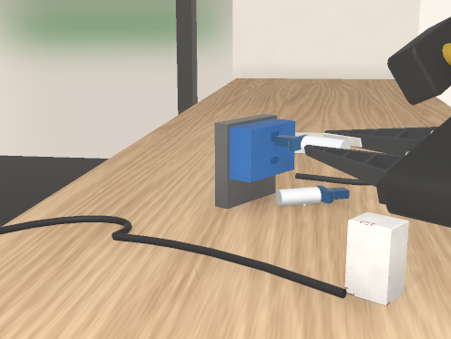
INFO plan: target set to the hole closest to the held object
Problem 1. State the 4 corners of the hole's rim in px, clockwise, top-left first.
[271, 133], [279, 131], [279, 140], [271, 142]
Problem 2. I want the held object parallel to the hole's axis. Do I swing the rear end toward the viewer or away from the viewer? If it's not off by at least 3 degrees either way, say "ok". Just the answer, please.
ok
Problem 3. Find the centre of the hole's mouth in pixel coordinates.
[275, 136]
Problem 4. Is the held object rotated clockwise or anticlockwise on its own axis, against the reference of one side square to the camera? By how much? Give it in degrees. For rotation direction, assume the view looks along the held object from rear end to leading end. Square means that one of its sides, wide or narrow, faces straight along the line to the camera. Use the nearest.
Unclear from this view: somewhere between 9 degrees clockwise and 23 degrees anticlockwise. A closer look or another angle would help.
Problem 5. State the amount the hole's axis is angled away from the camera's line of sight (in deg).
55 degrees
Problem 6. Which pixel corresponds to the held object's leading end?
[278, 139]
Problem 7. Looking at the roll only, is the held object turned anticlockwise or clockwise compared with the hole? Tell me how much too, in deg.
Can't tell exactly from this view: somewhere between 26 degrees clockwise and 6 degrees anticlockwise. A closer look or another angle would help.
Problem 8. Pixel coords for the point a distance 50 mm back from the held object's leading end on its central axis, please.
[328, 146]
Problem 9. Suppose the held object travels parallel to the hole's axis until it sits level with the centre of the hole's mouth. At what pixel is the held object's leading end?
[272, 139]
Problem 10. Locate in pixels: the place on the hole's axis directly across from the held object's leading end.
[281, 137]
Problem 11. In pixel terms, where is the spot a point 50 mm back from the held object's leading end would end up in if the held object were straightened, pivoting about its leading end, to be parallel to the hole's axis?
[328, 146]
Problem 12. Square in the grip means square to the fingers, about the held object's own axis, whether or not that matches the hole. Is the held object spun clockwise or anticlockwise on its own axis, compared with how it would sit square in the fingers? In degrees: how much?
Hard to tell from this view: probably between 47 degrees clockwise and 15 degrees clockwise. A closer look or another angle would help.
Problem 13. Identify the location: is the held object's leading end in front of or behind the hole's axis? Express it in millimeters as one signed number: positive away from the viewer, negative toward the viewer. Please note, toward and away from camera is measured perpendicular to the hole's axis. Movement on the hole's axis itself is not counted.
-3
